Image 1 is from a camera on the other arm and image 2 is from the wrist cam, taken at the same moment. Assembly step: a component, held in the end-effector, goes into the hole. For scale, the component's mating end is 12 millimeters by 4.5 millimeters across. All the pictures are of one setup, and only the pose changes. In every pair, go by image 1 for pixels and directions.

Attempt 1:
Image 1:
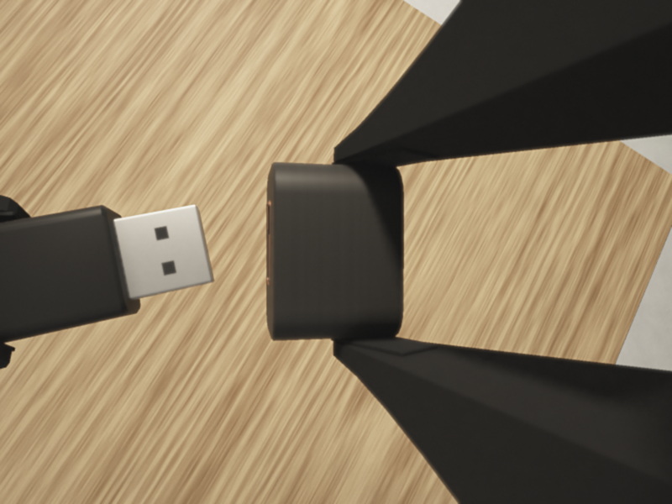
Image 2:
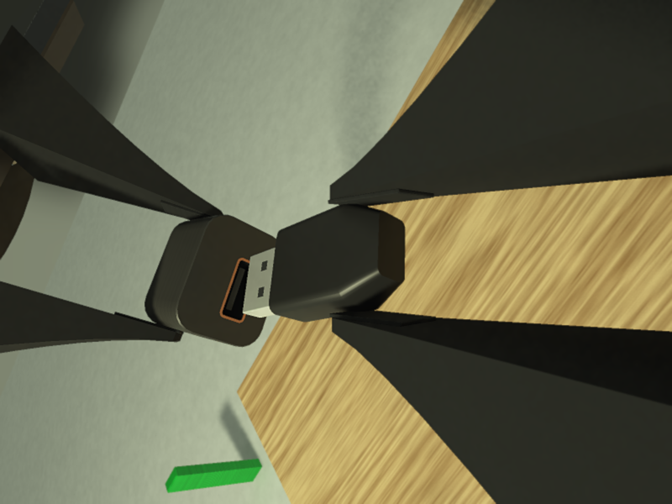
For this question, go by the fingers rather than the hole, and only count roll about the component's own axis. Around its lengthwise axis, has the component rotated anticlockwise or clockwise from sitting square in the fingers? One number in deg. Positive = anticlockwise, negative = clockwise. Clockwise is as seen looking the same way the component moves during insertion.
-18
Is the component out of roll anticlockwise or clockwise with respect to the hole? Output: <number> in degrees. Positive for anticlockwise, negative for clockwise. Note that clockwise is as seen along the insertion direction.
5
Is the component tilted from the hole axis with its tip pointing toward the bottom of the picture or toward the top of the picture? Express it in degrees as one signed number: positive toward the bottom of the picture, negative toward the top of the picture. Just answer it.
-12
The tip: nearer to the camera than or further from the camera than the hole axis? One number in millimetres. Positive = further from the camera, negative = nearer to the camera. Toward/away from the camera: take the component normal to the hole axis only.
-2

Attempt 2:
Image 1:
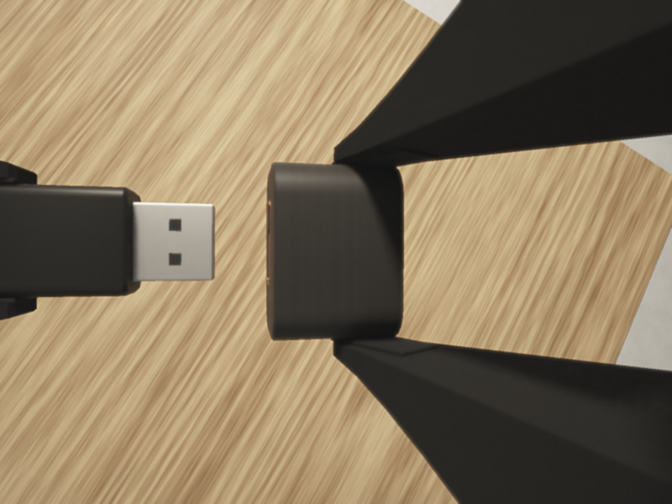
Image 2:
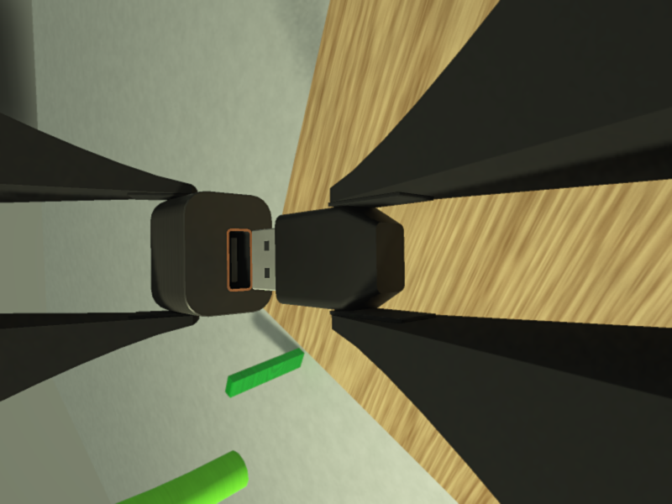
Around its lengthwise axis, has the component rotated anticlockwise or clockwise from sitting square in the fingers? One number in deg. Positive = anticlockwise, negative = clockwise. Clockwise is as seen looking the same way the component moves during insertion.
0
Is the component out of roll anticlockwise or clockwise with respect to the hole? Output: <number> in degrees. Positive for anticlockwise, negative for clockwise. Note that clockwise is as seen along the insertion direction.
0
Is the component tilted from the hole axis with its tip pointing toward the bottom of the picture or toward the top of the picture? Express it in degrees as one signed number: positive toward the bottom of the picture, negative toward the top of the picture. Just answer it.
0
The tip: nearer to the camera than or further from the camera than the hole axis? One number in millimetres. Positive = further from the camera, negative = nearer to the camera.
0

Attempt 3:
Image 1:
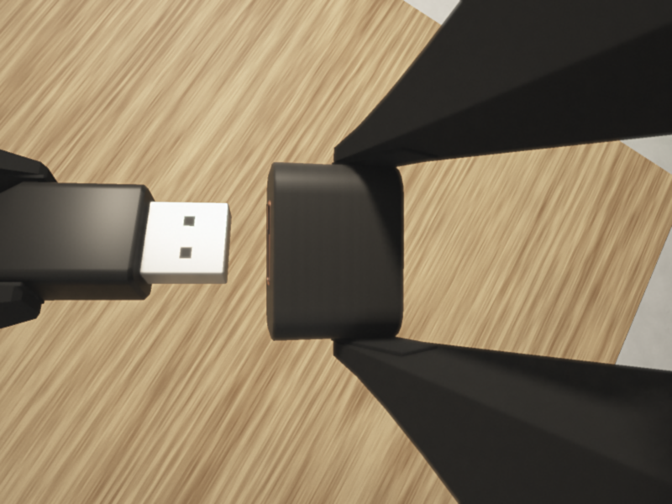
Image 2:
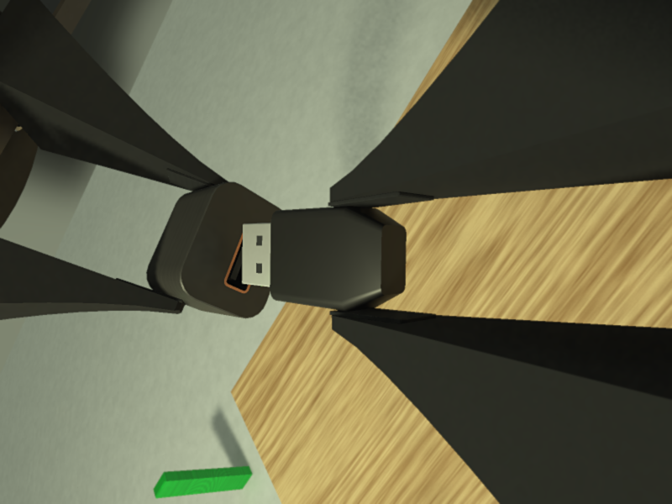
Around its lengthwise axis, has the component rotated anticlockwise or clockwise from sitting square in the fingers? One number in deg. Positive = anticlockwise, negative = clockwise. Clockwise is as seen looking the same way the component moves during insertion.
0
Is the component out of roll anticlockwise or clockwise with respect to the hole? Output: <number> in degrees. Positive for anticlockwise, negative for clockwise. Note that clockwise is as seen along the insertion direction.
24
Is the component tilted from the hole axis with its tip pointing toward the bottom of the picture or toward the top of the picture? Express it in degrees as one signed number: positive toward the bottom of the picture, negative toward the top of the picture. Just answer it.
0
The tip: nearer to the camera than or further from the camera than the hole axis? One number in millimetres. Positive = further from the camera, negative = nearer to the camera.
-3

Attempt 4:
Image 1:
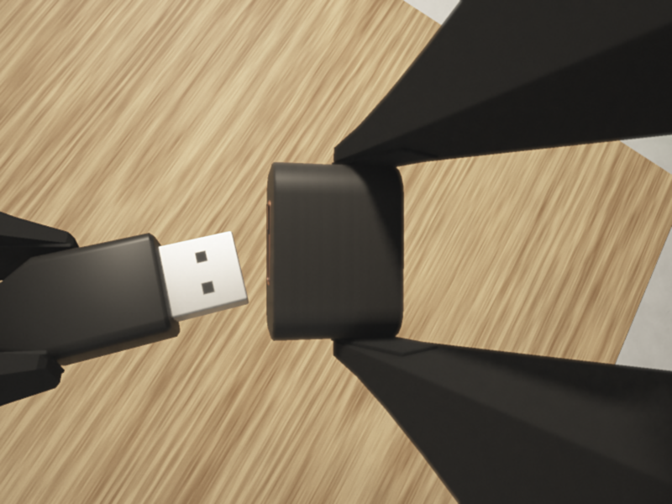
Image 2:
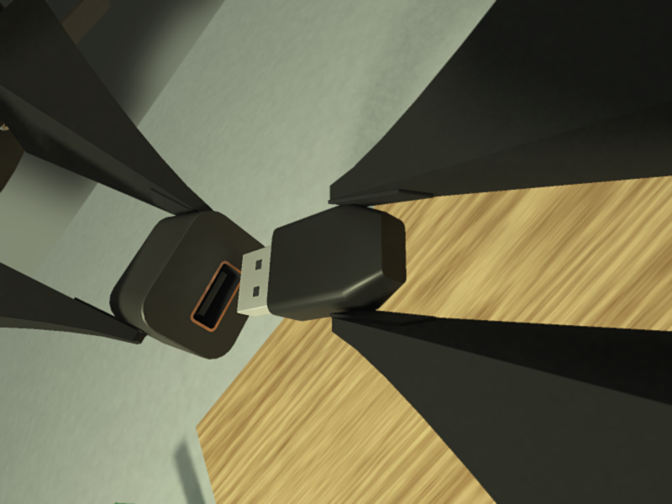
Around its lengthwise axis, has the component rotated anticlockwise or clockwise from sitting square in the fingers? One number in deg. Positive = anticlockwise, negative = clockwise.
-16
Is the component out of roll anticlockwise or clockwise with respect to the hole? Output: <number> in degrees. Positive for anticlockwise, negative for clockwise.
18
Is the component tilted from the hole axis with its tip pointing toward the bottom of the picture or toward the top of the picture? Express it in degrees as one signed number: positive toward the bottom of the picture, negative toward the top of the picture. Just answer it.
-13
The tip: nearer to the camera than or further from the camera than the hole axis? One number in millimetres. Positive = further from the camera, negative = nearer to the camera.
2
